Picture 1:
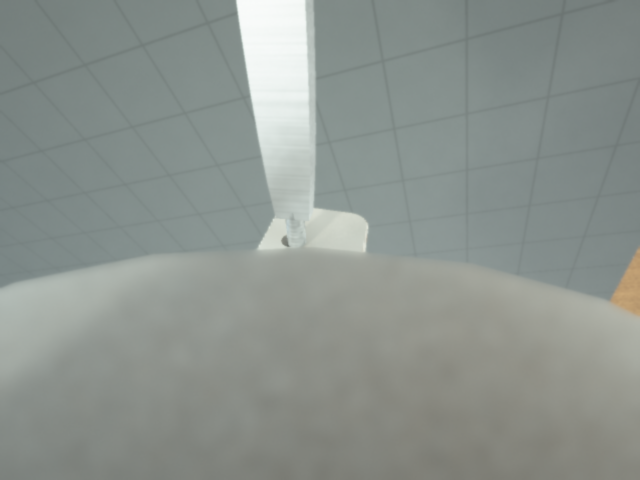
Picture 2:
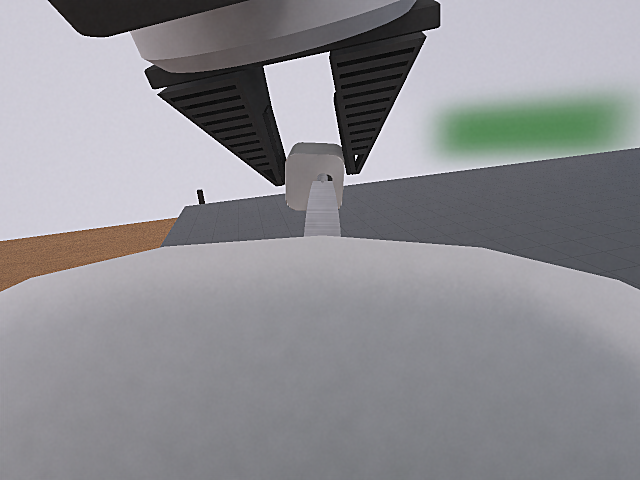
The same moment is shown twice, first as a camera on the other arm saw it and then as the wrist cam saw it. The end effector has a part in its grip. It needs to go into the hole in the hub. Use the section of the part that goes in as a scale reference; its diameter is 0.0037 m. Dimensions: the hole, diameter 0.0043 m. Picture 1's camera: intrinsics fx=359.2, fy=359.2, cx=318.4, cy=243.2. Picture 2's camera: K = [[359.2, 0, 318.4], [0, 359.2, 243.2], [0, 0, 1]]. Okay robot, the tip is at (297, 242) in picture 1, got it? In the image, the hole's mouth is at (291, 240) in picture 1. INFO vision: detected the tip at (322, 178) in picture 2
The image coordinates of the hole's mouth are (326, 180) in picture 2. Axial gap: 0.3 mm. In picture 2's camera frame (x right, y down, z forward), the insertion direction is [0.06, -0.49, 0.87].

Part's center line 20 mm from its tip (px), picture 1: (288, 146)
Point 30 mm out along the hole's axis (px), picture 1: (280, 87)
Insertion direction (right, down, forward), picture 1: [0.00, 0.75, 0.66]
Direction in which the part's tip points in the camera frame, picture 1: [0.04, 0.81, 0.59]
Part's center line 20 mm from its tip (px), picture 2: (322, 205)
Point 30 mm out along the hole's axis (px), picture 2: (322, 216)
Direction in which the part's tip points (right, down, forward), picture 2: [0.01, -0.56, 0.83]
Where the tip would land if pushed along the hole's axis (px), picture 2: (322, 177)
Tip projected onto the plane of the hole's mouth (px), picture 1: (297, 243)
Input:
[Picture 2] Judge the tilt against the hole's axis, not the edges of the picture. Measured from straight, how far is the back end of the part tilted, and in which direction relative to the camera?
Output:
4°, away from the camera
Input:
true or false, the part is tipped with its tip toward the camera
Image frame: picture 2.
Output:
true
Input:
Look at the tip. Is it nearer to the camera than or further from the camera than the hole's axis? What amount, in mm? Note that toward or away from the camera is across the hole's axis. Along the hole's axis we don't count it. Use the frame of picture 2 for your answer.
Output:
0.7 mm nearer
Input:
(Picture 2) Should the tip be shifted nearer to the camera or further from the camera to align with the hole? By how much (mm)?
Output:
0.7 mm further
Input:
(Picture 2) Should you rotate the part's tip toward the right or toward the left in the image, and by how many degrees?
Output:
Toward the right, 3°
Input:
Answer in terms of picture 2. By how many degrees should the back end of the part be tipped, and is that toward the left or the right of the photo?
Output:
3°, toward the left.
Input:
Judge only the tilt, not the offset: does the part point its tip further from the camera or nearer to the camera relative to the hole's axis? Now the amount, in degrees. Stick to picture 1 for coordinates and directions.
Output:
5° nearer
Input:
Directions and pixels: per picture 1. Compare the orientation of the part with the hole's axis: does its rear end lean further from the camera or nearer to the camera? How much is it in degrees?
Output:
5° further
